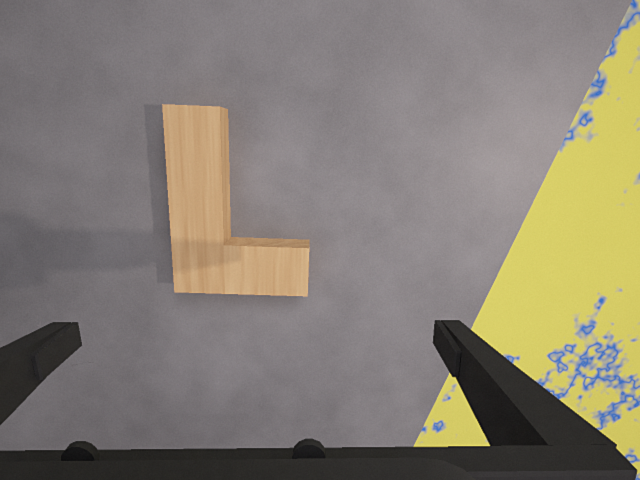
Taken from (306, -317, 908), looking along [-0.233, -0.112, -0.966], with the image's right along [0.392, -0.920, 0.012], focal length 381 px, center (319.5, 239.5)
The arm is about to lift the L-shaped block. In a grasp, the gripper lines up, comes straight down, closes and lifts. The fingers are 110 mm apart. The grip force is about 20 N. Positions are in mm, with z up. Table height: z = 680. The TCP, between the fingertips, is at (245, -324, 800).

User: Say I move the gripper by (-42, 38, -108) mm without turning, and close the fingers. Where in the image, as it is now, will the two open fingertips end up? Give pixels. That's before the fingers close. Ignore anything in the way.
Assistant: (108, 280) and (291, 279)

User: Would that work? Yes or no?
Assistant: No

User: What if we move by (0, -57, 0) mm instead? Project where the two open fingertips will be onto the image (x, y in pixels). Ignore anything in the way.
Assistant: (253, 394) and (586, 391)

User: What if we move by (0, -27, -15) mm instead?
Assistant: (181, 339) and (487, 337)

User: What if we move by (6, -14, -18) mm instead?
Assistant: (154, 307) and (459, 305)

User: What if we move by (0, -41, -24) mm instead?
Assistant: (223, 340) and (508, 338)
